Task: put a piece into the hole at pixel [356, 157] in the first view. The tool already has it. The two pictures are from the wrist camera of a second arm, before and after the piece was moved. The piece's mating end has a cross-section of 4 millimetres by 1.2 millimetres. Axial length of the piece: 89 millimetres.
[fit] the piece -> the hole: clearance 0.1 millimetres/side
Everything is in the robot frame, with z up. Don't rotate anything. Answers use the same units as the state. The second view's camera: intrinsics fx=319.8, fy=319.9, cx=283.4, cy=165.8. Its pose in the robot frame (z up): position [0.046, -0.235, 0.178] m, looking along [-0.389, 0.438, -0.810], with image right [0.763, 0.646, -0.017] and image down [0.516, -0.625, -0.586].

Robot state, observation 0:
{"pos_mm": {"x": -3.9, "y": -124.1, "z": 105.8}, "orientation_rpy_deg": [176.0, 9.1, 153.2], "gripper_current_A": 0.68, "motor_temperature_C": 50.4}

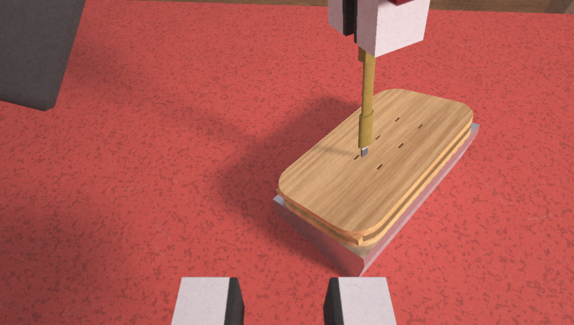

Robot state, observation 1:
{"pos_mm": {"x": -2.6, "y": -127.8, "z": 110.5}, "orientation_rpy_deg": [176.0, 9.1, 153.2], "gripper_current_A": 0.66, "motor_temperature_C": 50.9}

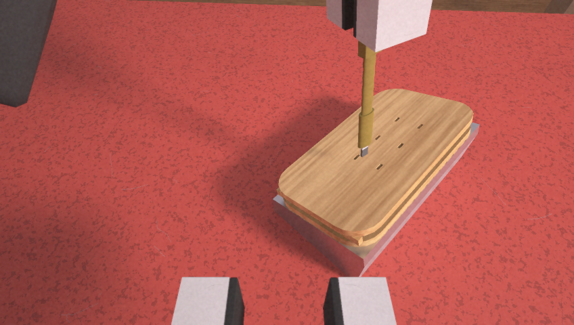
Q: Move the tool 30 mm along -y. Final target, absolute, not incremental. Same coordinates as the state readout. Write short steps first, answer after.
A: Now at {"x": -2.6, "y": -127.8, "z": 110.5}
Move by {"x": 0.0, "y": -30.0, "z": 0.0}
x: -2.6 + 0.0 = -2.6
y: -127.8 - 30.0 = -157.8
z: 110.5 + 0.0 = 110.5
Final answer: {"x": -2.6, "y": -157.8, "z": 110.5}
